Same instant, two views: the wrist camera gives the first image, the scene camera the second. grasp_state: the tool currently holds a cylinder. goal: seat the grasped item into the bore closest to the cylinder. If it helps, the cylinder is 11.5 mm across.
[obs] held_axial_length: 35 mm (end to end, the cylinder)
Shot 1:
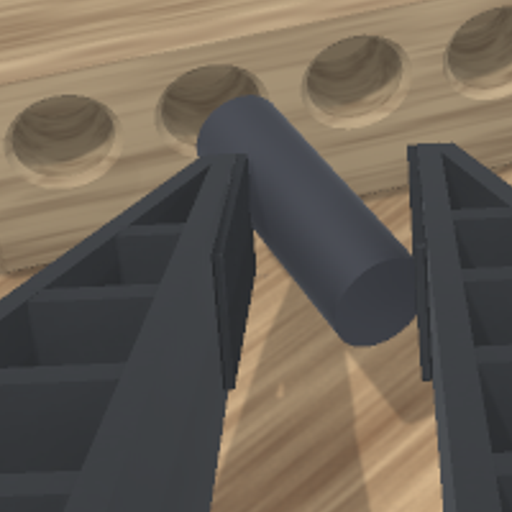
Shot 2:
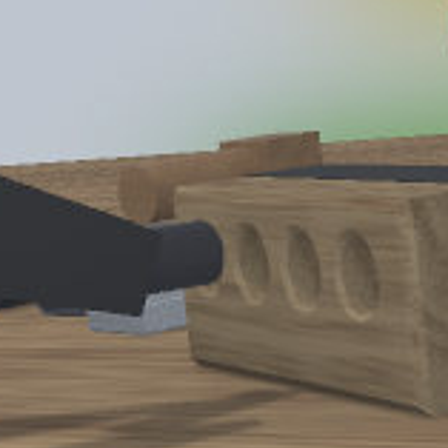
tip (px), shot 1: (238, 135)
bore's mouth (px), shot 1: (212, 112)
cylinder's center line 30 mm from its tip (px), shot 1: (360, 277)
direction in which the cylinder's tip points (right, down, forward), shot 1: [-0.48, -0.46, 0.75]
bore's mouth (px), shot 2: (249, 263)
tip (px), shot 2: (202, 252)
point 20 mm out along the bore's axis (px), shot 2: (148, 280)
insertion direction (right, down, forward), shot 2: [0.92, -0.14, 0.36]
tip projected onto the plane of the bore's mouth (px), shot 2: (252, 244)
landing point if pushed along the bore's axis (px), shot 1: (224, 88)

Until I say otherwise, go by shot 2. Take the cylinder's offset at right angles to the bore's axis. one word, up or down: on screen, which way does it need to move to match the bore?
down

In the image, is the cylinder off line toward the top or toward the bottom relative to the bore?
Toward the top

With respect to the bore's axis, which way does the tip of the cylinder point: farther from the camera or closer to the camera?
farther

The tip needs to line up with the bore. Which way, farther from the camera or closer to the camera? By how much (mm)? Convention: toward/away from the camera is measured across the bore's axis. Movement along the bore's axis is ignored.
farther, 2 mm

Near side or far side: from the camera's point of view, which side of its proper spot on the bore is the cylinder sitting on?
Near side

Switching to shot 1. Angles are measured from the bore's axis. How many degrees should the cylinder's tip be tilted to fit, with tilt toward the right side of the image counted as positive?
16°

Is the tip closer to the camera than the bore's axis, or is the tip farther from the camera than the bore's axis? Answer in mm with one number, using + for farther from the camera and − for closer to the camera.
-3

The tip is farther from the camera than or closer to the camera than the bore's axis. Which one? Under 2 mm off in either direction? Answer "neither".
closer
